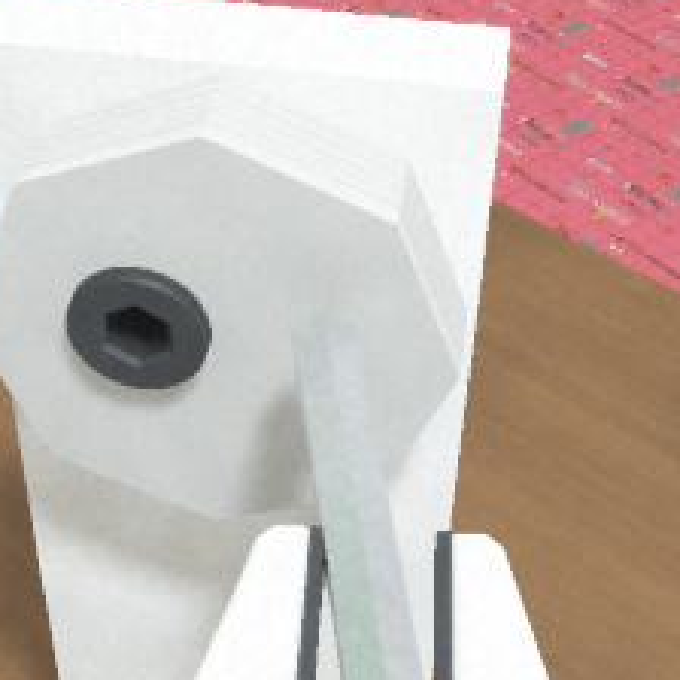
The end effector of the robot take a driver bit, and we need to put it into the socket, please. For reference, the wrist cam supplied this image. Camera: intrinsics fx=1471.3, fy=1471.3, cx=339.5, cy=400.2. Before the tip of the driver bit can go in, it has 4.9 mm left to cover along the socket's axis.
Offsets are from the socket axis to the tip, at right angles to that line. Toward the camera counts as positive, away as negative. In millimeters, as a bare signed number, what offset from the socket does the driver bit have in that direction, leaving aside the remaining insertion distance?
12.1
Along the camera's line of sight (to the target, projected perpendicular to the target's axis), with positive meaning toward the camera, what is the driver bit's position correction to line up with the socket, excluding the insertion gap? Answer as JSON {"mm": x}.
{"mm": -12.1}
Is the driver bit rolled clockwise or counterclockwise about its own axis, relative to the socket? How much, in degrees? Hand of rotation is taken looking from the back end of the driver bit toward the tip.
1 deg counterclockwise
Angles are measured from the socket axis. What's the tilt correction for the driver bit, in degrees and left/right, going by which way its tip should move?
14° right
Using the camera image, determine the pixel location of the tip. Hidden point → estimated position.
(322, 337)
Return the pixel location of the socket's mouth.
(135, 337)
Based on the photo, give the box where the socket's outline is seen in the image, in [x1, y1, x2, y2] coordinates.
[104, 310, 167, 362]
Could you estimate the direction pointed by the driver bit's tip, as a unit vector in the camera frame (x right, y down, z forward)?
[-0.12, -0.68, 0.72]
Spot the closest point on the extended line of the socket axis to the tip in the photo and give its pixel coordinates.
(125, 366)
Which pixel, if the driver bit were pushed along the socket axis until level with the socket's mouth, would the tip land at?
(328, 307)
